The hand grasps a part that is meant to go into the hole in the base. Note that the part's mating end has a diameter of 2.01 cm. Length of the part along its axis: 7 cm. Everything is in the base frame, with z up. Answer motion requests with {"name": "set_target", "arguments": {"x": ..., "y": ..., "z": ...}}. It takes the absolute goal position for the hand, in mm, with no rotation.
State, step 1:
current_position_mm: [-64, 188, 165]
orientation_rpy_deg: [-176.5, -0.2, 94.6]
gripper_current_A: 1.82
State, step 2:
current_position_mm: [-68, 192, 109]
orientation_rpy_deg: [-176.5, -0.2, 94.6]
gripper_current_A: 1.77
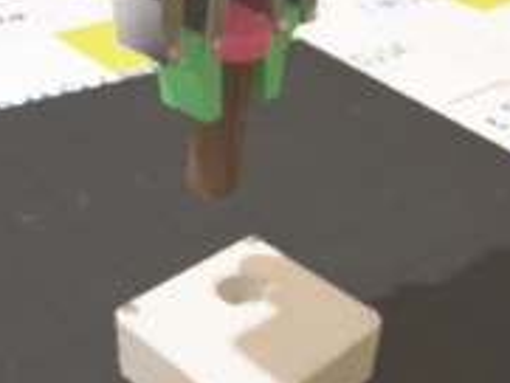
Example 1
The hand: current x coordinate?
-68 mm
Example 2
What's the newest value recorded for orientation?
[-176.5, -0.2, 94.6]
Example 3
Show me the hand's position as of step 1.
[-64, 188, 165]
